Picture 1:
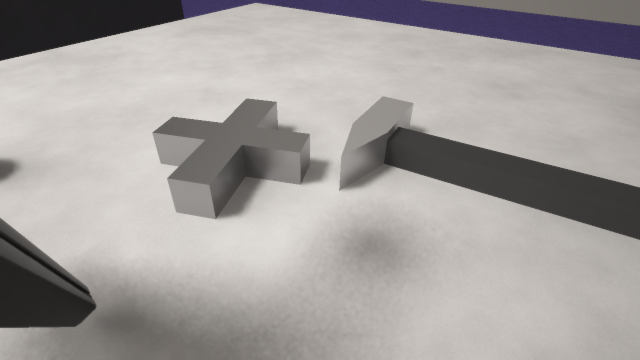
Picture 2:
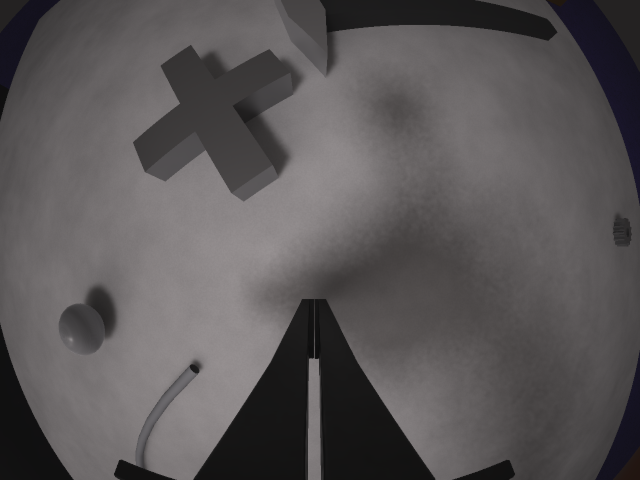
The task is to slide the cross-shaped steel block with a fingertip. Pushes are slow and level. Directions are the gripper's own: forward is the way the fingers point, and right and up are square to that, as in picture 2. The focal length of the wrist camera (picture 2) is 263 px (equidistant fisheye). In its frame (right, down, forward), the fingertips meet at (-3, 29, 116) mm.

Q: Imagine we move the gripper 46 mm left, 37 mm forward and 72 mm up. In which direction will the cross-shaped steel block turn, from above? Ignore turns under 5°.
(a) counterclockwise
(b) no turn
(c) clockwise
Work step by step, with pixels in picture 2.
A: The push goes from (314, 305) to (223, 135).
In picture 2, it goes mostly up.
The center of mass is at (212, 113).
The push's line passes through the center of mass.
Pushing up, through the center of mass, slides it with almost no turn.
Answer: b
